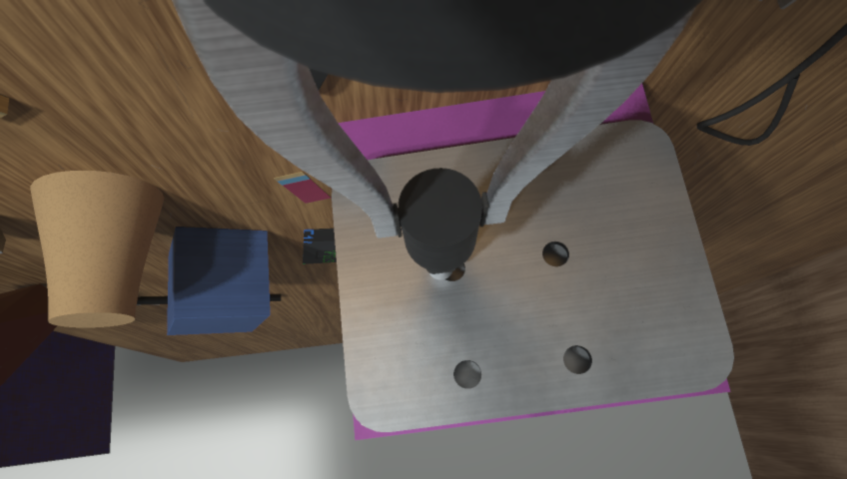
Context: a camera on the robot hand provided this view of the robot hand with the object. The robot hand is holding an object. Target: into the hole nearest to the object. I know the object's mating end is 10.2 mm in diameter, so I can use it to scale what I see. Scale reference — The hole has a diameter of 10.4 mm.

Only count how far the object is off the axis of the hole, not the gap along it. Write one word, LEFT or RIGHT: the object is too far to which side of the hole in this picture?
LEFT

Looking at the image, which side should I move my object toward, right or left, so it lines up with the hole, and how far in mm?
Right, 4.6 mm

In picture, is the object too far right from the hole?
No

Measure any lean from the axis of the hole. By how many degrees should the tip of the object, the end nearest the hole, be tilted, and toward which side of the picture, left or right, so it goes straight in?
3° to the right

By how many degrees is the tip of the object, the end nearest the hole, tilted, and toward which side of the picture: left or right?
3° to the left
